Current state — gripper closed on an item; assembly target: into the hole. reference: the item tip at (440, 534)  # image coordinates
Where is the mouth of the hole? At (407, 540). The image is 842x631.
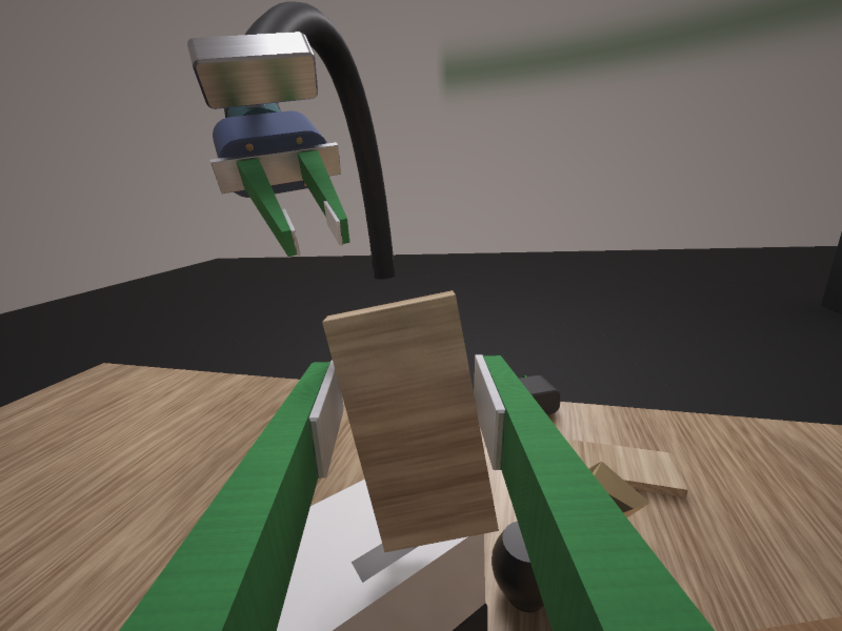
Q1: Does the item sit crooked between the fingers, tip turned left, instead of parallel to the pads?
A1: no
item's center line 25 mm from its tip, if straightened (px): (436, 465)
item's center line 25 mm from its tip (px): (424, 460)

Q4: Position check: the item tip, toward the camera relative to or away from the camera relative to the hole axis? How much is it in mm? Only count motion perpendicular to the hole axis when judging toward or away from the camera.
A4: toward, 7.2 mm

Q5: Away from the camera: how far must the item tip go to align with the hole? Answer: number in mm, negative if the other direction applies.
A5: 7.2
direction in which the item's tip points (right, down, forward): [0.20, 0.95, 0.23]

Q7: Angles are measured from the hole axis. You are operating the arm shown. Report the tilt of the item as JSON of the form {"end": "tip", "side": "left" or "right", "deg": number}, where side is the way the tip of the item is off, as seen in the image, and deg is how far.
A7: {"end": "tip", "side": "right", "deg": 7.1}

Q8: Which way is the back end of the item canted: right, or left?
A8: It's canted left.
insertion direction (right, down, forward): [0.07, 0.94, 0.32]
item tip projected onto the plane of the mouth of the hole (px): (442, 556)

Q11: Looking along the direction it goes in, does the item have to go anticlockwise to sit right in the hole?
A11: Yes
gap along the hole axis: 9.0 mm
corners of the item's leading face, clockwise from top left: (386, 536), (494, 516), (499, 531), (384, 553)

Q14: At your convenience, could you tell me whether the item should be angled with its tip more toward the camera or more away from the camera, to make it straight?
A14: Away

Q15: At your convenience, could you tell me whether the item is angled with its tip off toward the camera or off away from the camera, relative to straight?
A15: Toward
